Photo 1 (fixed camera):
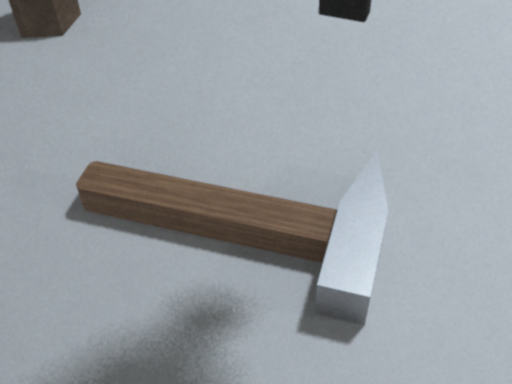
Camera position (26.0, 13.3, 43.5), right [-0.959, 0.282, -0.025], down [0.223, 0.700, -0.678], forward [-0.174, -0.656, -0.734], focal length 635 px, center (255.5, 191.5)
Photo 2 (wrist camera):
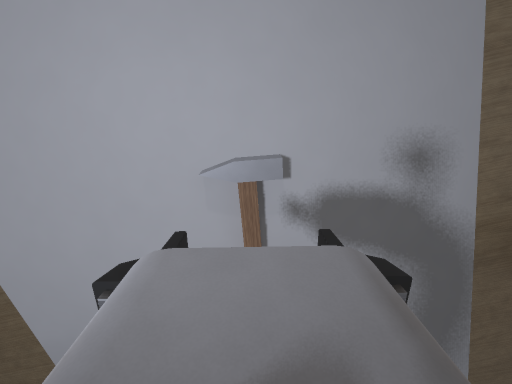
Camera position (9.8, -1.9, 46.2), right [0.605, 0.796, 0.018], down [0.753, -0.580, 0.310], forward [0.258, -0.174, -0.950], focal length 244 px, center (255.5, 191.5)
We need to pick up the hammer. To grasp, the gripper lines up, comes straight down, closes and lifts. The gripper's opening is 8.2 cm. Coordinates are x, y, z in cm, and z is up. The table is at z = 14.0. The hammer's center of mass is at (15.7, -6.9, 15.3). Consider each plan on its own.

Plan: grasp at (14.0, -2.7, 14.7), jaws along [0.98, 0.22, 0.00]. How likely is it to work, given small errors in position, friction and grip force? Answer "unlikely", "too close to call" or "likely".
unlikely

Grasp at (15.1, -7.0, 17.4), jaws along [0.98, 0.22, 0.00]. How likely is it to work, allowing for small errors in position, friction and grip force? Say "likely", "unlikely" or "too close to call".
unlikely
